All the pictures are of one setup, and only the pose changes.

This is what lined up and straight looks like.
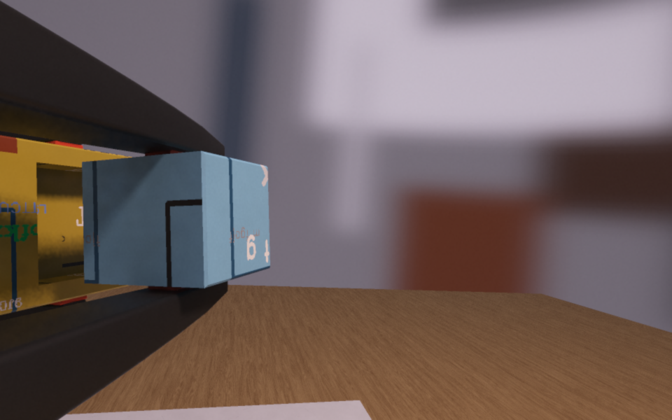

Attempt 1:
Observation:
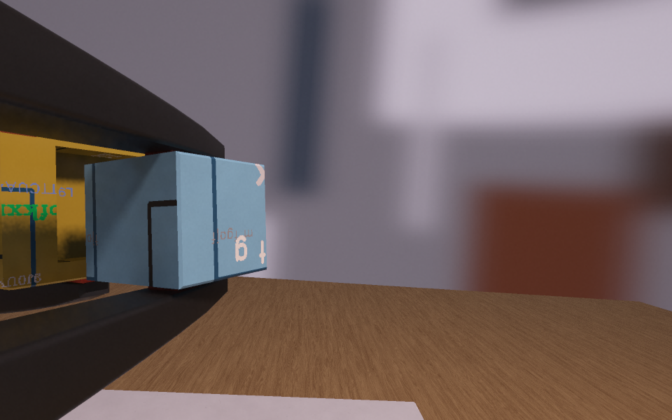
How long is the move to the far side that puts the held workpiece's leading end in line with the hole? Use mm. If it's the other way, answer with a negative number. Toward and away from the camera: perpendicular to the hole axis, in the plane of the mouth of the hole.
-0.8

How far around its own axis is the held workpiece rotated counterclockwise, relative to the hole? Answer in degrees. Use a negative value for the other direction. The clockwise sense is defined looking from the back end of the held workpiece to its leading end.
0

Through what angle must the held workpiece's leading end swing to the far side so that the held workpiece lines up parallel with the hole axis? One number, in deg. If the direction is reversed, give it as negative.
0
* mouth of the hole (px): [114, 204]
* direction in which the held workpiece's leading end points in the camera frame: [-0.88, 0.03, 0.47]

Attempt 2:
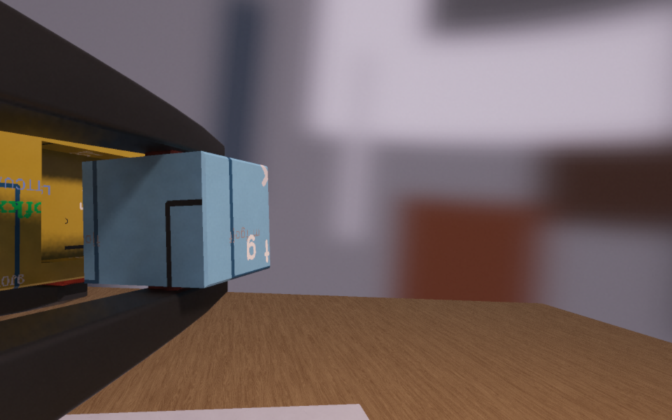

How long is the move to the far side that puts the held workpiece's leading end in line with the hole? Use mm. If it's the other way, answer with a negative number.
0.9

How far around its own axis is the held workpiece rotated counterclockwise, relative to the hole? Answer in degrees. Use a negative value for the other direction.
1

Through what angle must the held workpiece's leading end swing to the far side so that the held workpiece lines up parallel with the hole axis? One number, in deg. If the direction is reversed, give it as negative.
0
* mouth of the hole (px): [97, 204]
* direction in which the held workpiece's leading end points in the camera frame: [-0.95, 0.03, 0.31]

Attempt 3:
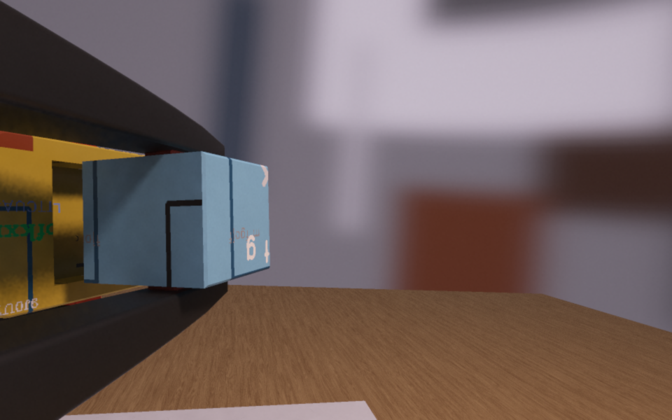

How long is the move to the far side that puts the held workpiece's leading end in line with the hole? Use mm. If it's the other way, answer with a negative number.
0.0

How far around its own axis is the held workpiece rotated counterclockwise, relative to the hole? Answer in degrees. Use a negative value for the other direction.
0

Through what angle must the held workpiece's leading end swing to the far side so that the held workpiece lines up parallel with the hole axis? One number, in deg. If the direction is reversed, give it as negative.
0
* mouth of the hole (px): [108, 221]
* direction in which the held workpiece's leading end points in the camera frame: [-0.95, 0.02, 0.31]

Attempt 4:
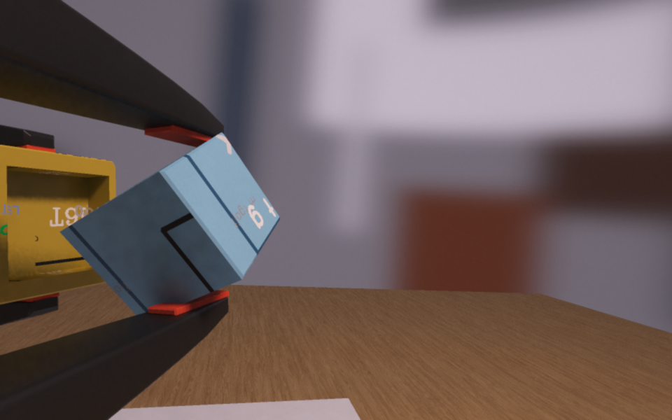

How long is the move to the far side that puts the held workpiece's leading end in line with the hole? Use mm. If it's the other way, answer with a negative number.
-1.3

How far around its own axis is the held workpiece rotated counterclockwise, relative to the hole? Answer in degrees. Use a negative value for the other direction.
28

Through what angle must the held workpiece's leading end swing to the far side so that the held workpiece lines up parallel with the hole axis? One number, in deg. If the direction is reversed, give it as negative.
-6
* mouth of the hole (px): [65, 222]
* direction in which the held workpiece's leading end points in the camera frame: [-0.85, 0.38, 0.36]

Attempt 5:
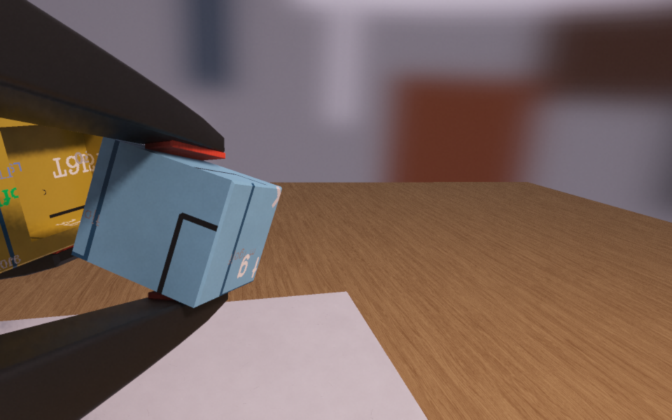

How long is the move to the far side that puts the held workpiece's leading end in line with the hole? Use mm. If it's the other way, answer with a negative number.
5.4

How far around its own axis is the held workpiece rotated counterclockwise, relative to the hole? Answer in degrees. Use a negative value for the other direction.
-16

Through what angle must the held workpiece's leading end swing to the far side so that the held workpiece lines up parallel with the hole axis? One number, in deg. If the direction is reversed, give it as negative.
3
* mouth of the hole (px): [70, 176]
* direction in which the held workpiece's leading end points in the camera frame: [-0.93, -0.32, 0.20]
